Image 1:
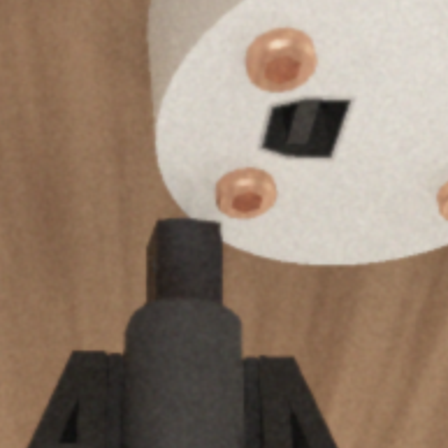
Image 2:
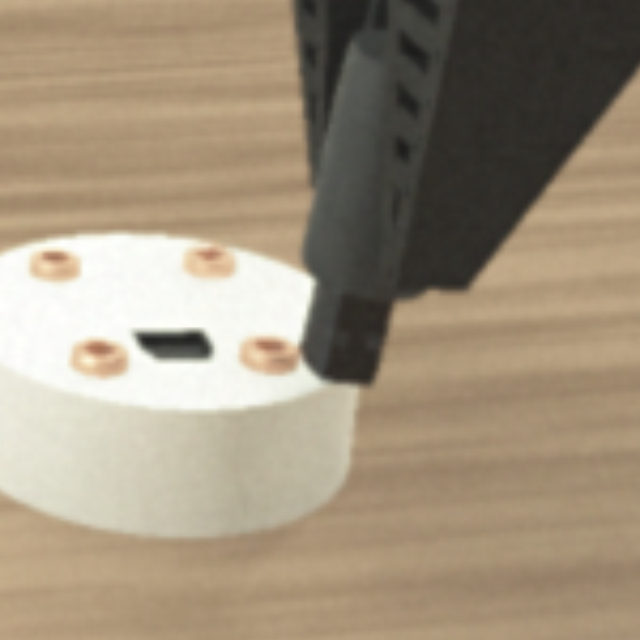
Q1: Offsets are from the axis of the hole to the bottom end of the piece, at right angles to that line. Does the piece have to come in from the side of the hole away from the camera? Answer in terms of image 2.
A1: No
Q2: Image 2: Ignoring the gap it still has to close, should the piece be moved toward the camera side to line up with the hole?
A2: No
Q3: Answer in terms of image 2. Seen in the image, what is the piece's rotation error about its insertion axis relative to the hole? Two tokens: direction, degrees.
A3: clockwise 6
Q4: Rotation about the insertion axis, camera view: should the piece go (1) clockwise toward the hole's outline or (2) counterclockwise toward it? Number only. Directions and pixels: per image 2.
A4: 2
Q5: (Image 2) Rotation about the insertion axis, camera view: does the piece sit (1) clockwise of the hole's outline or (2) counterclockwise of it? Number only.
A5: 1
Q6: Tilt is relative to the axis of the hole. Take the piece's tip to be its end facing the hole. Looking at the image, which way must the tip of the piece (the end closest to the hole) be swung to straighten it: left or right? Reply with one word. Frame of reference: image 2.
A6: right
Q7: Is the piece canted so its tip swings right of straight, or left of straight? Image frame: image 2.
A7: Left
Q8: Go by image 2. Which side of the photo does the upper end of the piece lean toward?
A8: The right.
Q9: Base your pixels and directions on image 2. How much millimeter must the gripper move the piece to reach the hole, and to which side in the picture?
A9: 18.3 mm to the left
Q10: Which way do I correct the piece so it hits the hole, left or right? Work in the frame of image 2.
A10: left
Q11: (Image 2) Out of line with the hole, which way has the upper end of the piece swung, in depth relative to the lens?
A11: Toward the lens
